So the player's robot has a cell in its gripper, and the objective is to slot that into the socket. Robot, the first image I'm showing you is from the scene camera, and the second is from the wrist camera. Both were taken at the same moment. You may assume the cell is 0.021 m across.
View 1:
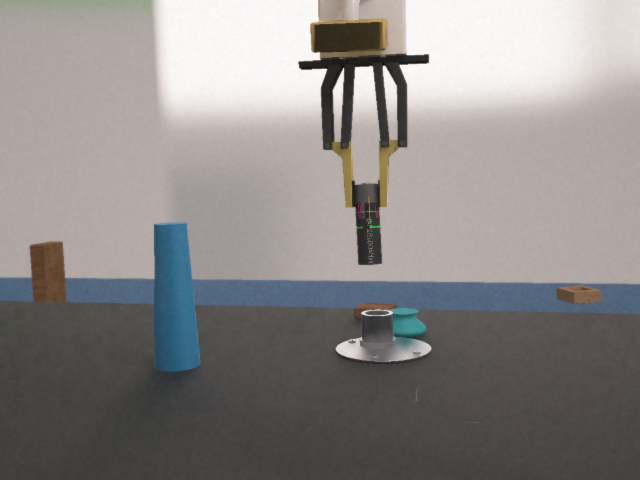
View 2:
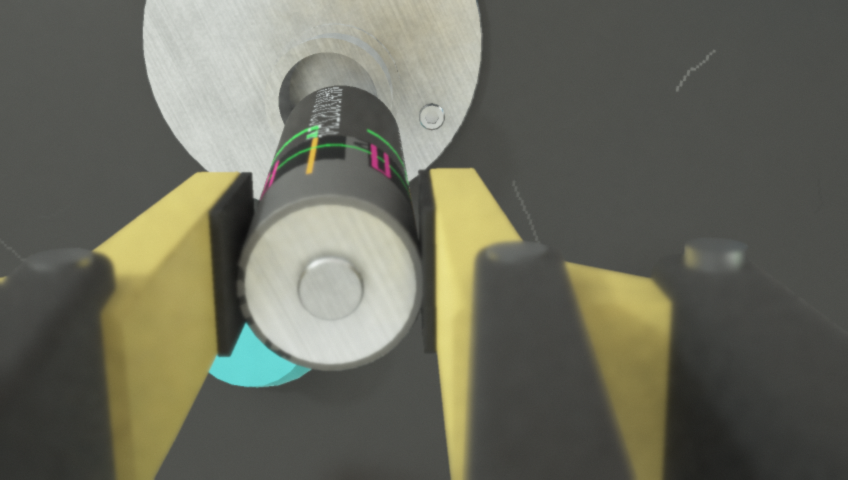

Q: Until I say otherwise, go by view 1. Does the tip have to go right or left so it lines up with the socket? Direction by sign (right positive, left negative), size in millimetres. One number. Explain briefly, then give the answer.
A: Tip at (370, 264), socket at (377, 312)
Gap along the axis ≈ 42.7 mm
Pushed straight in, it lands at (371, 312)
Its miss has a component of 5.7 px left
Scale that way ≈ 1.14 px/mm
Offset = 5.7 / 1.14 = 5.0 mm
Answer: +5.0

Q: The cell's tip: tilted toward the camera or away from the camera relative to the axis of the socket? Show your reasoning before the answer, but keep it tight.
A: If it were straight, the cell would be seen about 82° from end-on
It's seen about 87° from end-on
Its rear end leans 87 - 82 = 5° away from the camera, so its tip points toward the camera
Answer: toward

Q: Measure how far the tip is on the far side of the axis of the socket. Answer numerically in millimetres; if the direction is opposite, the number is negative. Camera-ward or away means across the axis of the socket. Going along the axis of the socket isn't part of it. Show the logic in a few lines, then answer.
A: Tip at (370, 264), socket at (377, 312)
Gap along the axis ≈ 42.7 mm
Pushed straight in, it lands at (371, 312)
Its miss has a component of 0.7 px away from the camera
Scale that way ≈ 0.23 px/mm
Offset = 0.7 / 0.23 = 3.0 mm
Answer: +3.0

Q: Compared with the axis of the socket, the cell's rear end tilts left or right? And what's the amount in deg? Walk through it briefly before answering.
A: Tip at (370, 264)
50 mm back along its center line: (367, 207)
If it were straight, that would be at (369, 207)
The difference has a component of 1.8 px left
At about 1.15 px/mm, that's 1.8 / 1.15 = 1.6 mm
Its rear end leans asin(1.6 / 50) = 2° that way, so its tip points right
Answer: 2° left

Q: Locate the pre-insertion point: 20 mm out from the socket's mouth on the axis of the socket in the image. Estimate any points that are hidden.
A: (376, 290)

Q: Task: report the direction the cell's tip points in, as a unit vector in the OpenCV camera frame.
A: [0.05, 1.00, 0.02]

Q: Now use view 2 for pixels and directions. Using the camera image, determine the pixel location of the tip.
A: (341, 144)

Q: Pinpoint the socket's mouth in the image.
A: (328, 102)

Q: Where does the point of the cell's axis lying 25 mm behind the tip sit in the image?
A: (338, 180)

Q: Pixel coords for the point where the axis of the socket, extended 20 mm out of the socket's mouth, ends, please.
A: (321, 114)

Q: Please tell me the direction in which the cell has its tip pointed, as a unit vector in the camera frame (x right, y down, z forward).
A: [-0.06, -0.32, 0.95]

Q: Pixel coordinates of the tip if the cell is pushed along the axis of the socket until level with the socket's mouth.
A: (352, 114)

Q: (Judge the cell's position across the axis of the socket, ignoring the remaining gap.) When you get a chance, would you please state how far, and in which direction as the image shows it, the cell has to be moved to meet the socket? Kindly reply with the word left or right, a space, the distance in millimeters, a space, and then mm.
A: left 5.2 mm

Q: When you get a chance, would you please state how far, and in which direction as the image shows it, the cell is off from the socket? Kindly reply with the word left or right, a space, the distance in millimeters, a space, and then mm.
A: right 5.2 mm

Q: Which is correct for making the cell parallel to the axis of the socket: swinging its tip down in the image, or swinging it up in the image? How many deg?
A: 4° down
